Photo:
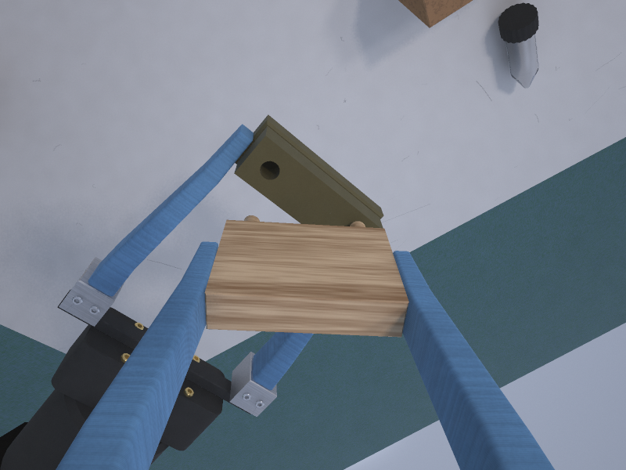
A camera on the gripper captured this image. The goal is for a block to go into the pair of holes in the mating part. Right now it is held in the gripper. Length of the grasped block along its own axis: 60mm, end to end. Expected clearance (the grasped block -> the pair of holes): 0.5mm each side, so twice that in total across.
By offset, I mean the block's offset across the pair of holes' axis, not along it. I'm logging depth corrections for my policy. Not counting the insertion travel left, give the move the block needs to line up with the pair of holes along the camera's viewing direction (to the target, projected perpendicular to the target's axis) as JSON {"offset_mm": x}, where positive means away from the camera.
{"offset_mm": -9.0}
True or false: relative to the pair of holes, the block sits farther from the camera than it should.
True
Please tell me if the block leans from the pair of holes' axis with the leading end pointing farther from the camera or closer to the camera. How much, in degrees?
0 degrees
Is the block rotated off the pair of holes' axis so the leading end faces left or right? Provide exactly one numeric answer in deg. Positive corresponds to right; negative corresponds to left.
0
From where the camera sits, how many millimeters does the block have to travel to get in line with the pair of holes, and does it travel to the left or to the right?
3.3 mm, to the right
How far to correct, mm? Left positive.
-3.3 mm
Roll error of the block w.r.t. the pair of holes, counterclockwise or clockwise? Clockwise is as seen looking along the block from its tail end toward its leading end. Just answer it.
Counterclockwise
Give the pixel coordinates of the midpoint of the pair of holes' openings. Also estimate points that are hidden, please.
[311, 203]
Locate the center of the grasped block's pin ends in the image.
[304, 224]
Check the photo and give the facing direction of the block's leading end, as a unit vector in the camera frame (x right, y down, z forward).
[-0.02, -0.48, 0.88]
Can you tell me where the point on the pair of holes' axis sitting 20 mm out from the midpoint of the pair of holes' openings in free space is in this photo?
[313, 225]
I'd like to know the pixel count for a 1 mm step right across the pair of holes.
2.5
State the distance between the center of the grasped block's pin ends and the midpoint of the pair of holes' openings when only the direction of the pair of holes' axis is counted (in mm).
1.5 mm
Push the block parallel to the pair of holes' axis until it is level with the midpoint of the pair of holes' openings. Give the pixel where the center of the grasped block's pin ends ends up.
[304, 223]
